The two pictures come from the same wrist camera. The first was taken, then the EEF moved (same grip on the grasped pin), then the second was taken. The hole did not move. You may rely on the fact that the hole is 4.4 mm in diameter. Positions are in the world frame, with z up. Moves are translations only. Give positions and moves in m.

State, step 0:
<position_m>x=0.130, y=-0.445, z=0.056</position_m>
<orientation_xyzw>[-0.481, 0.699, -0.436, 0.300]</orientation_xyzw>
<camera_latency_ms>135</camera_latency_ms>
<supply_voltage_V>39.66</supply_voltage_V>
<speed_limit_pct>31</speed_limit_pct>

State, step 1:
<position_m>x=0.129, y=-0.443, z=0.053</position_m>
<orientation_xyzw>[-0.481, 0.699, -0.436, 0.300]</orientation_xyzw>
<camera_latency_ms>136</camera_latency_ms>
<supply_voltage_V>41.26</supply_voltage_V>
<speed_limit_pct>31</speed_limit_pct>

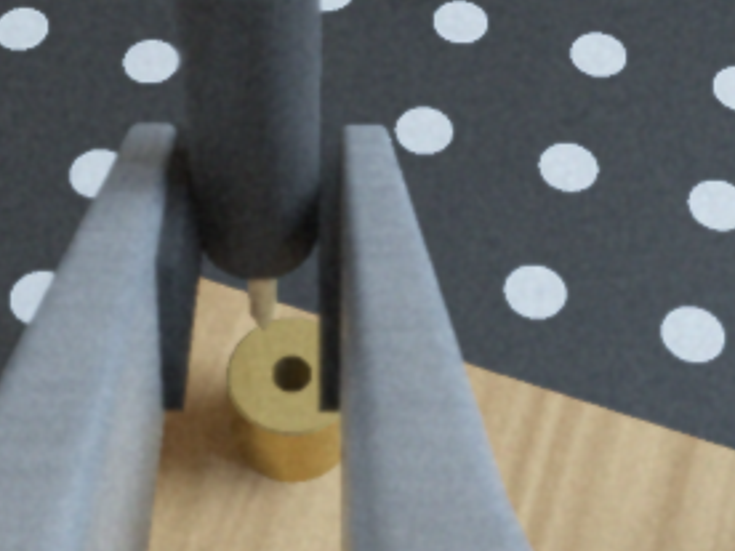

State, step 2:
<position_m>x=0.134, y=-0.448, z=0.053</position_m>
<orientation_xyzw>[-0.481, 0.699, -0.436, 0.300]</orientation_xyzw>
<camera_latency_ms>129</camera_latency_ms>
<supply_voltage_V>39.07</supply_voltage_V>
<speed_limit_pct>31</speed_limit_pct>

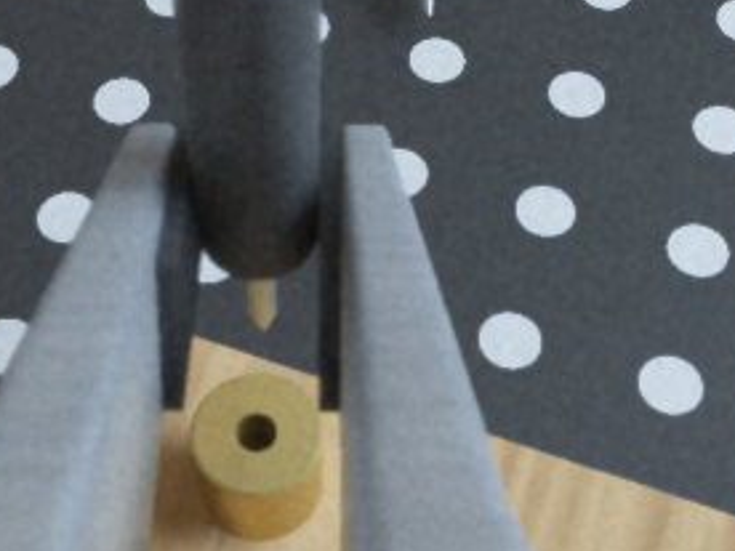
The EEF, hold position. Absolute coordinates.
x=0.134, y=-0.448, z=0.053
